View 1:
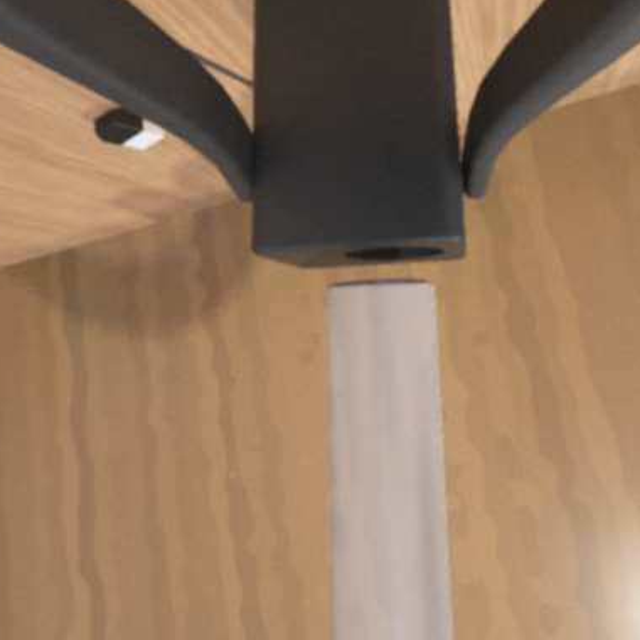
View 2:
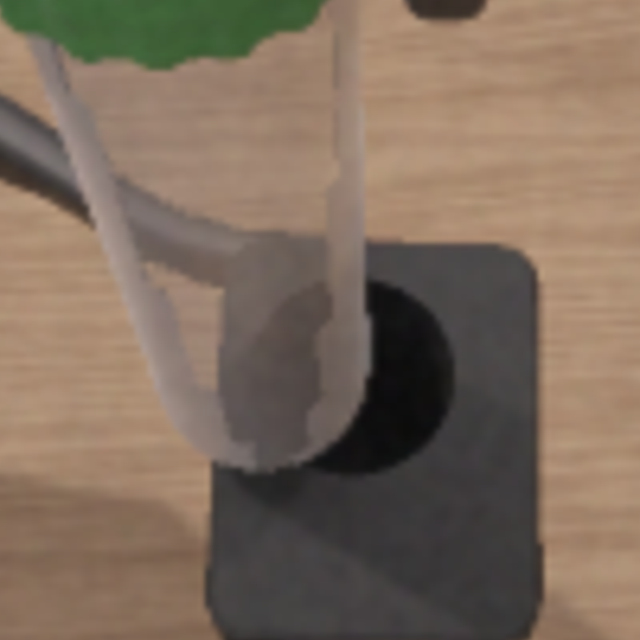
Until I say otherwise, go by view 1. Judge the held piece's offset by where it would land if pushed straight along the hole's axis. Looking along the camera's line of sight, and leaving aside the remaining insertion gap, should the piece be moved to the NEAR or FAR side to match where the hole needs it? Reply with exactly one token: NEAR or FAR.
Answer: FAR

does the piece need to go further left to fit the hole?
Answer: no

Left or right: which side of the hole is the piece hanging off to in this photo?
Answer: left

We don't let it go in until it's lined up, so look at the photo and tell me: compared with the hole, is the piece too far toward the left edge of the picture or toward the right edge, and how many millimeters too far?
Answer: Toward the left edge, 3.5 mm
